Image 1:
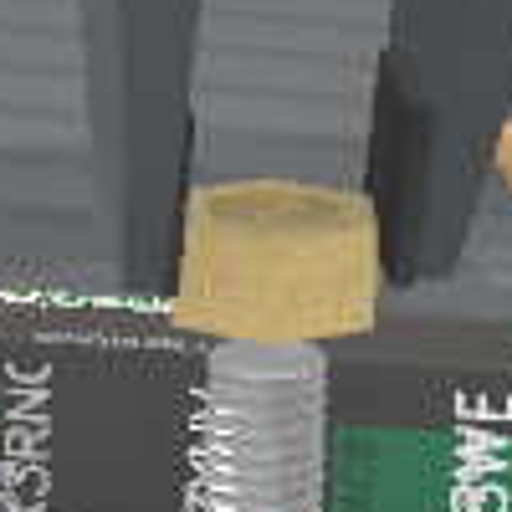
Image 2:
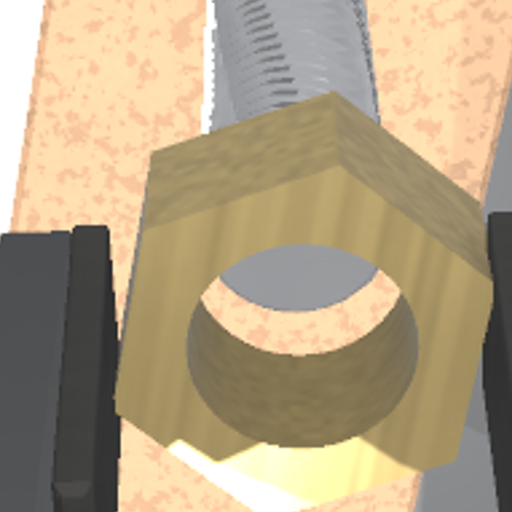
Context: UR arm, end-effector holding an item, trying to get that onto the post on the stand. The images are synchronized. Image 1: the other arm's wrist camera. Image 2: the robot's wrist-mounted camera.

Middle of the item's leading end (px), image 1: (270, 310)
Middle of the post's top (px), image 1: (267, 353)
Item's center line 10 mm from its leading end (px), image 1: (273, 211)
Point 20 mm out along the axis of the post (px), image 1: (275, 153)
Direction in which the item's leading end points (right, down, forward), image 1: [-0.03, 0.97, 0.23]
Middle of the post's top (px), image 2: (296, 230)
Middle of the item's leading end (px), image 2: (299, 259)
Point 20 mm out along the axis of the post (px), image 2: (303, 405)
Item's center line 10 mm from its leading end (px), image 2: (302, 346)
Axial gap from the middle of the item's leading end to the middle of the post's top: 4.2 mm
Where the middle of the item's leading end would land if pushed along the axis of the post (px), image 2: (298, 226)
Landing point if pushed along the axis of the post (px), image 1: (268, 353)

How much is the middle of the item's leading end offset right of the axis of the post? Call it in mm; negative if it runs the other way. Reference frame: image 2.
0.1

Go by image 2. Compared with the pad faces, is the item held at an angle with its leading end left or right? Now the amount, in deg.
0°

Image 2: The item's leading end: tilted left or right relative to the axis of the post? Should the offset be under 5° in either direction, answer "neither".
neither

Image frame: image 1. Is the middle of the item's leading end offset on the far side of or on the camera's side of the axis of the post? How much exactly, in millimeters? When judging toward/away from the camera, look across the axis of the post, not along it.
Far side, 0.3 mm

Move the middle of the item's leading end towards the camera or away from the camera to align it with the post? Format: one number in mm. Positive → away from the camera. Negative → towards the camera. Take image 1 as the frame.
-0.3
